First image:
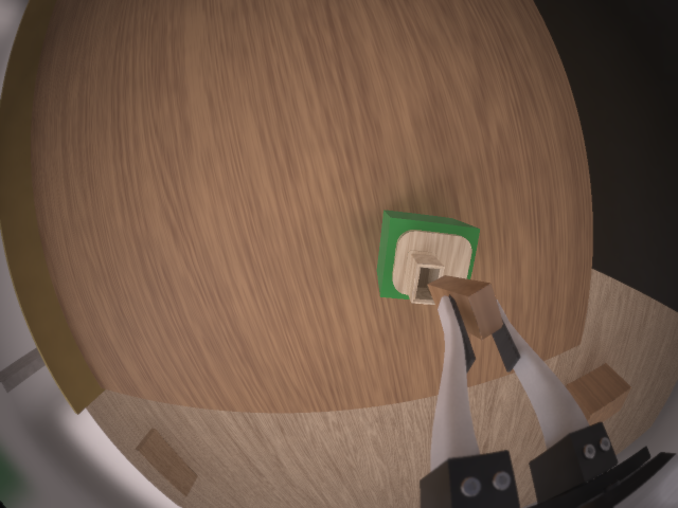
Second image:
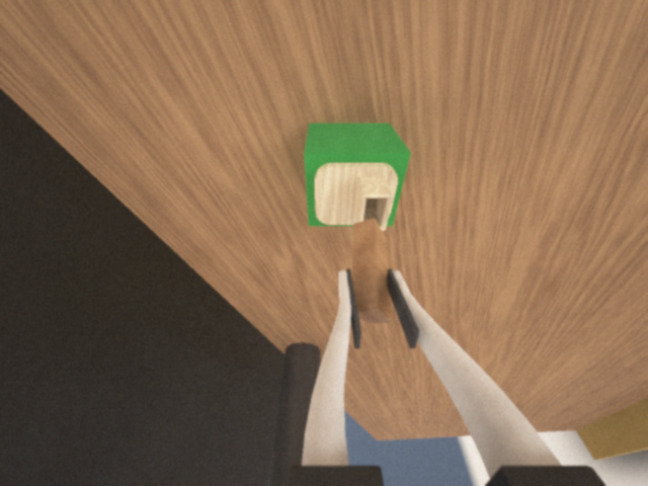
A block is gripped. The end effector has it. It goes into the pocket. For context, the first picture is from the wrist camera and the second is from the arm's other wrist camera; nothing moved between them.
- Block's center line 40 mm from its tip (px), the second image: (372, 301)
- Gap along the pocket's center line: 16 mm
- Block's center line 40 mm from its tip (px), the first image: (478, 308)
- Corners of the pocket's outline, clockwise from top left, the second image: (366, 199), (388, 199), (381, 227), (362, 227)
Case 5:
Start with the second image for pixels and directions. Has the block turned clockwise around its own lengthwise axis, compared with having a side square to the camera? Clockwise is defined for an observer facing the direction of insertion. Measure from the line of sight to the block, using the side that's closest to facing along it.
No
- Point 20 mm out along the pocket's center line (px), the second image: (380, 235)
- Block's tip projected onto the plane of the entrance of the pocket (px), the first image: (435, 285)
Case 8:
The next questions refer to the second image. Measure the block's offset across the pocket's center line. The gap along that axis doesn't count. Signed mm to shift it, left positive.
-5 mm
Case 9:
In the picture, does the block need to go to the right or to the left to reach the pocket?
It needs to go to the right.
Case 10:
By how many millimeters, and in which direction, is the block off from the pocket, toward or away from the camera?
2 mm toward the camera
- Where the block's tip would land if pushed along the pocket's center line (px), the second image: (366, 214)
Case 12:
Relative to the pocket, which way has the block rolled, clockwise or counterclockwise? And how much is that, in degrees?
Counterclockwise, 29°
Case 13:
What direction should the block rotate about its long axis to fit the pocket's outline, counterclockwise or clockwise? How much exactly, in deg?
Clockwise, 29°
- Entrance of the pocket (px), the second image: (374, 214)
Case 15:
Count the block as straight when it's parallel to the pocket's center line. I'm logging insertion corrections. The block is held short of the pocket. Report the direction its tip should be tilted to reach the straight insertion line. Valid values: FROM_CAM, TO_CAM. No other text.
FROM_CAM
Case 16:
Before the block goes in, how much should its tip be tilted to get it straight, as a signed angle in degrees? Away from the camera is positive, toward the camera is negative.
+13°
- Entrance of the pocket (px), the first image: (428, 285)
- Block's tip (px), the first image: (442, 295)
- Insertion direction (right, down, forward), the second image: [0.00, -0.67, 0.74]
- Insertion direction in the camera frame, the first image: [0.09, -0.23, 0.97]
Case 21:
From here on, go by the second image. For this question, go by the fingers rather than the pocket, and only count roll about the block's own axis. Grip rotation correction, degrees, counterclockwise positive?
-30°
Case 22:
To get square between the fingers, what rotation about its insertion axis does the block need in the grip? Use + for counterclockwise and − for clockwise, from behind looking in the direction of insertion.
-30°
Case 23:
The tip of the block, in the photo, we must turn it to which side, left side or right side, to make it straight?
left
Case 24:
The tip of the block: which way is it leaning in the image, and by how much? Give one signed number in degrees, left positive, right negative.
-10°
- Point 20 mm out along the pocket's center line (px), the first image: (435, 298)
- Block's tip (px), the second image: (370, 231)
